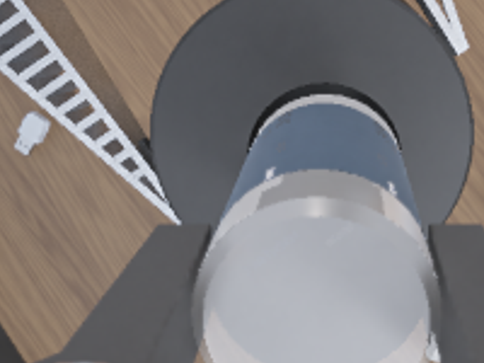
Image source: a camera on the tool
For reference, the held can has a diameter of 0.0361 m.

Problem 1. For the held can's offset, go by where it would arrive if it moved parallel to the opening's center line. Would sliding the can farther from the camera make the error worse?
Yes
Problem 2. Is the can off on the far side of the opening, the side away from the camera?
Yes
